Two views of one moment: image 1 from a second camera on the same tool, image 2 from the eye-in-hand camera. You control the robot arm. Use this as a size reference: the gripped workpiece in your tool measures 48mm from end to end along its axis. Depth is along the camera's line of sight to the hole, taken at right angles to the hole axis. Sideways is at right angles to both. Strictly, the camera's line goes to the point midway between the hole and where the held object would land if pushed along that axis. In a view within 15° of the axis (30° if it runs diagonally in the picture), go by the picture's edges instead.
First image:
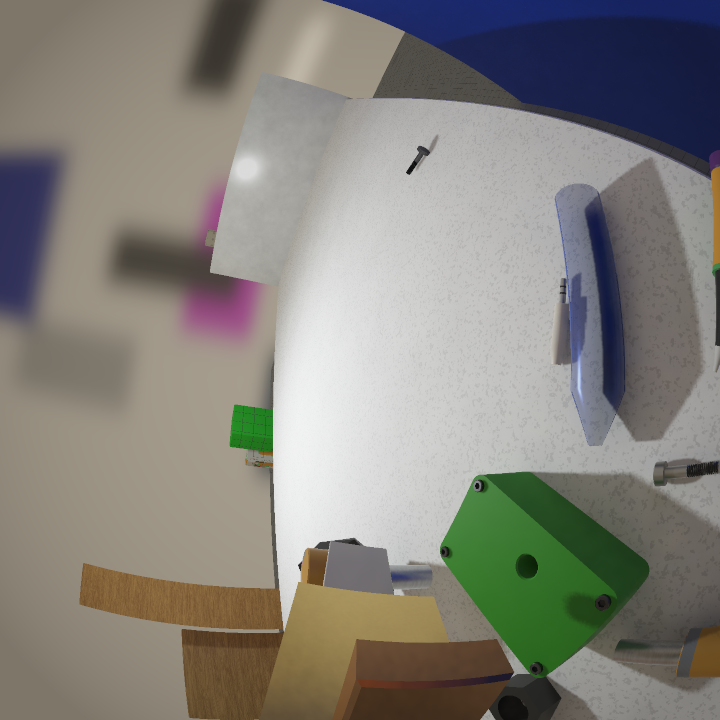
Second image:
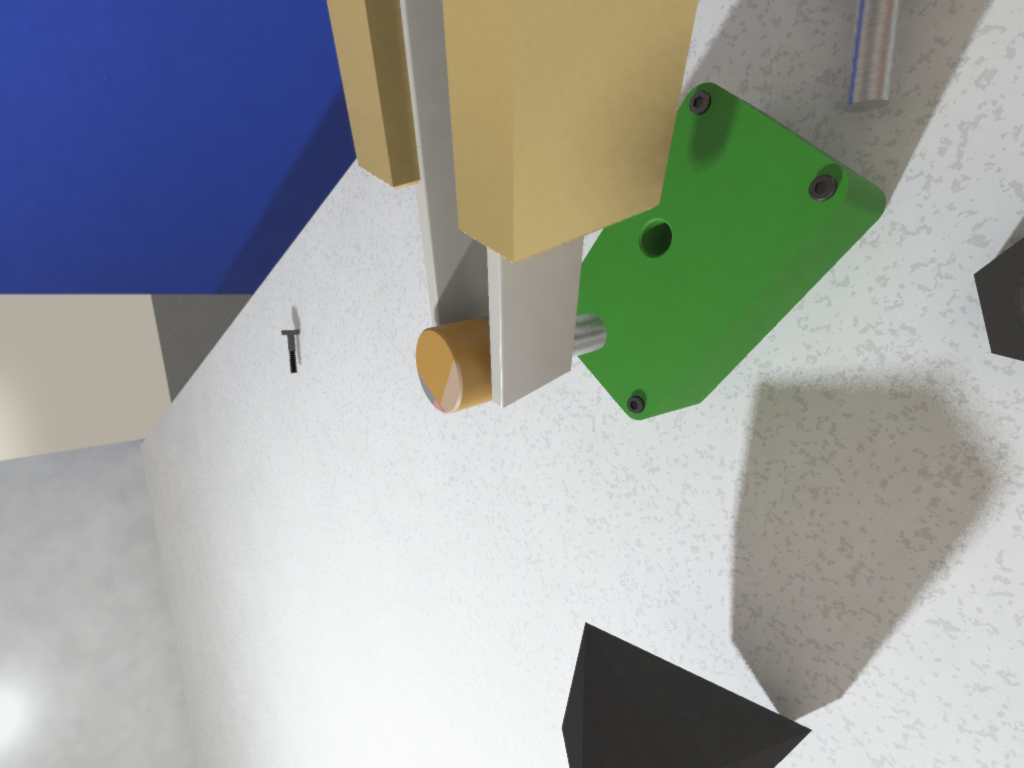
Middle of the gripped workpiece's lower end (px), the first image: (426,576)
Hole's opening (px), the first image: (526,567)
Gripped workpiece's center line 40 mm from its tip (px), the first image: (327,574)
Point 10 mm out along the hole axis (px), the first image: (510,573)
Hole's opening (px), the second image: (655,238)
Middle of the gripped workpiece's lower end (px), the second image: (592,331)
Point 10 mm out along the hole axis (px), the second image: (636,235)
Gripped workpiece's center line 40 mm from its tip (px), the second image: (468,363)
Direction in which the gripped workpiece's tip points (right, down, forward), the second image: [0.79, -0.24, 0.57]
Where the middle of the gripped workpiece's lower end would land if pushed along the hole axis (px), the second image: (652,327)
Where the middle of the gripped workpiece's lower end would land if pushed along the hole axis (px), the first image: (480,564)
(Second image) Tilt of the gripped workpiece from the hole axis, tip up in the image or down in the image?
Up
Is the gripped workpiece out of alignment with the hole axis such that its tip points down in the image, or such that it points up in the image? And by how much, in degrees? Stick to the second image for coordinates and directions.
Up, 8.3°
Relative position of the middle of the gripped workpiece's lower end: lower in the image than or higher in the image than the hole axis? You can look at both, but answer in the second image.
Lower
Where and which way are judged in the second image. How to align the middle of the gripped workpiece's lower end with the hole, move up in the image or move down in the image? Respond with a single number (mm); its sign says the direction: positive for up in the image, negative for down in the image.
26.6
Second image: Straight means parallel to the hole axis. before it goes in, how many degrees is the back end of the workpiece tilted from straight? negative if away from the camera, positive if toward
-5.9°
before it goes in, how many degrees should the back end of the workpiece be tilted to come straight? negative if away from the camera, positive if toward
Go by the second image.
+5.9°
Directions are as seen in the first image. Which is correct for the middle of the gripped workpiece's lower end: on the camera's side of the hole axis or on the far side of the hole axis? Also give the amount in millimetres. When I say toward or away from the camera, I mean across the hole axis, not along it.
Far side, 25.5 mm
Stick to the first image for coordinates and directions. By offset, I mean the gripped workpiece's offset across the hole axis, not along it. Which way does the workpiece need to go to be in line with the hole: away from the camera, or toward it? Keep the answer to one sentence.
It needs to go toward the camera.
